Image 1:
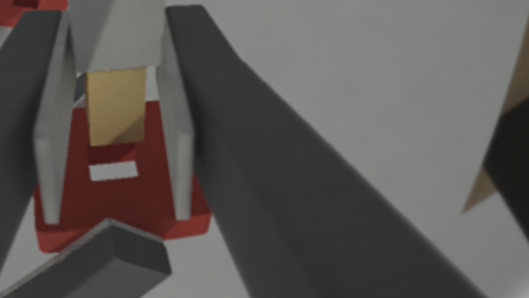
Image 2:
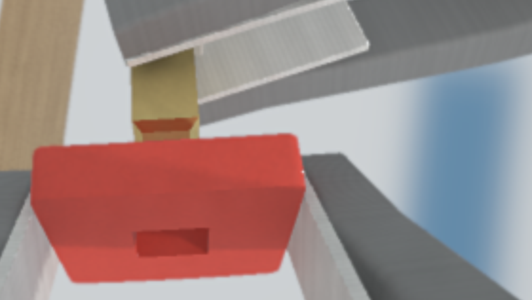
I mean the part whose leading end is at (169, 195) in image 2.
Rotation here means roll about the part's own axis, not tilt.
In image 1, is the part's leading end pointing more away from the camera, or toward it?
Toward
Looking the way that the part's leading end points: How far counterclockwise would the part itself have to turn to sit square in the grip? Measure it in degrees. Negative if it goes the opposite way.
0.0
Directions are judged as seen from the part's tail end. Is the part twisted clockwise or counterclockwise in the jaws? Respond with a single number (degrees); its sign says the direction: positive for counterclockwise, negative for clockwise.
0.0
